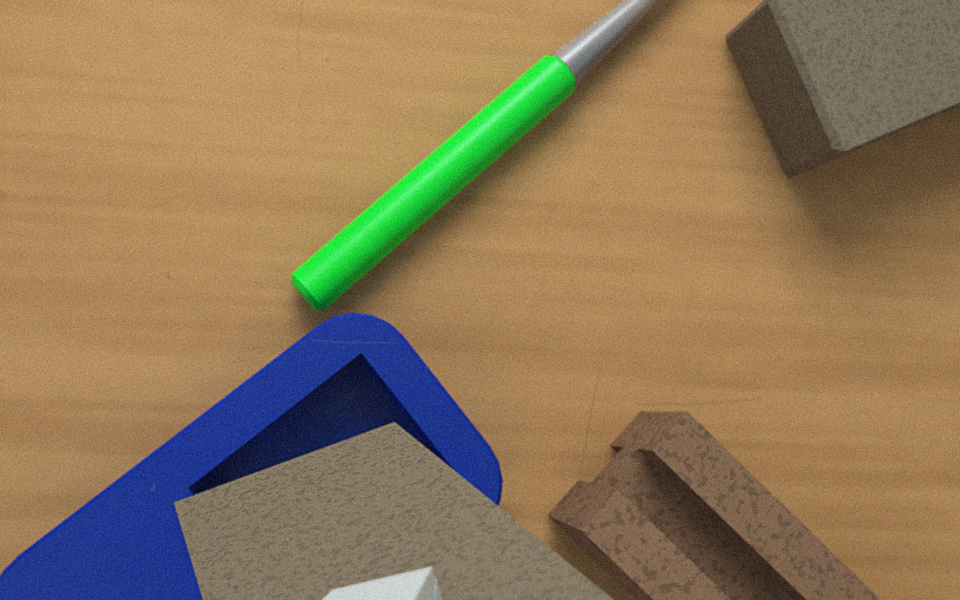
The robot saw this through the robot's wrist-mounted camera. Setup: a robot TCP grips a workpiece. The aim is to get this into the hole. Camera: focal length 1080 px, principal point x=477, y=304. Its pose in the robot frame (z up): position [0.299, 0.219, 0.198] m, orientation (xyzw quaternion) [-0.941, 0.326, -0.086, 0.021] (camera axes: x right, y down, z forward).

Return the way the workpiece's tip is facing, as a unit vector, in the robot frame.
[-0.03, 0.30, -0.95]
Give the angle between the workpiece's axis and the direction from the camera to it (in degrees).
22°
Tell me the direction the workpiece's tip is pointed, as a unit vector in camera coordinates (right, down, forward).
[-0.35, -0.12, 0.93]
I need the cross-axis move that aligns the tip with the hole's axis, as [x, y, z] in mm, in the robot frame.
[5.2, 2.3, 0.0]
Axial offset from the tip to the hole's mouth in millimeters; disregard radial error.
Unclear when looking along the axis: roughly 23 to 42 mm. A look from the side would settle it.
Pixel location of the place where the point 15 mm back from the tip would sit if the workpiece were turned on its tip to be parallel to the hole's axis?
x=308, y=547
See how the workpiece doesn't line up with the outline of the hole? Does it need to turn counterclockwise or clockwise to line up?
counterclockwise
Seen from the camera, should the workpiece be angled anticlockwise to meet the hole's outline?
Yes
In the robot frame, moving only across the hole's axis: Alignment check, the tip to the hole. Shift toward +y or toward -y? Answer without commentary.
+y
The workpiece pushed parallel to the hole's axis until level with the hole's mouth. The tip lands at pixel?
x=310, y=514
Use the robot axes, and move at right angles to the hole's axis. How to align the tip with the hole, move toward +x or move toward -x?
+x
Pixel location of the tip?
x=309, y=533
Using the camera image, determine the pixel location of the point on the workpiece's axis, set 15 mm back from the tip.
x=334, y=571
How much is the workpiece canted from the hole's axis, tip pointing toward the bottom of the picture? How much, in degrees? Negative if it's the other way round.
-12
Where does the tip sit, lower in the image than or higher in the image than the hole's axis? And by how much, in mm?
lower, 5.0 mm
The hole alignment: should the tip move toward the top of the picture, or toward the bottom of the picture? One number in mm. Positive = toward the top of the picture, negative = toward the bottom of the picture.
5.0
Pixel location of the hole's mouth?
x=327, y=483
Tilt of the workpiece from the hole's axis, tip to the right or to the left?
left
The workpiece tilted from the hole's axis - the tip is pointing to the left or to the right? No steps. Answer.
left
